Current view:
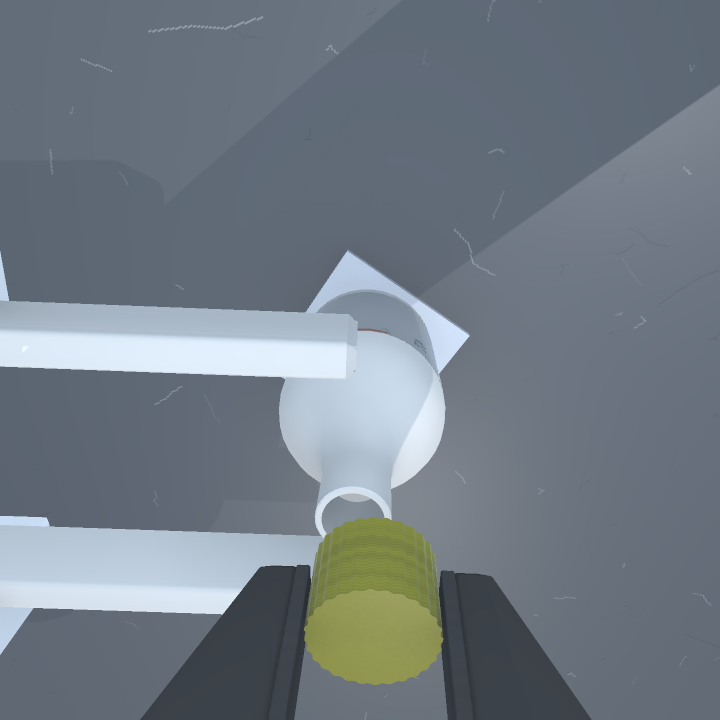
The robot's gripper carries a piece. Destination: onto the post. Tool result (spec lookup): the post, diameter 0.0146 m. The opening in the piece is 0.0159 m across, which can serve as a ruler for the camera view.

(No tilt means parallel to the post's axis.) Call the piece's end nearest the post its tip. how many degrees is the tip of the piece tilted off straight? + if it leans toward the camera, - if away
+5.4°
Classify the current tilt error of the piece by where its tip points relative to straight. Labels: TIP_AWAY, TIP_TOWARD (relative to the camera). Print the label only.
TIP_TOWARD
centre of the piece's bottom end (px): (375, 563)
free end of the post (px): (353, 520)
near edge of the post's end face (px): (354, 487)
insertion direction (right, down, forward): [0.04, -0.35, 0.93]
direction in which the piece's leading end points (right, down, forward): [0.04, -0.44, 0.90]
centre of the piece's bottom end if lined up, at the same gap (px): (349, 562)
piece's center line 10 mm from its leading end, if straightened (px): (374, 608)
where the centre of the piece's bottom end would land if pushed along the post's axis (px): (376, 521)
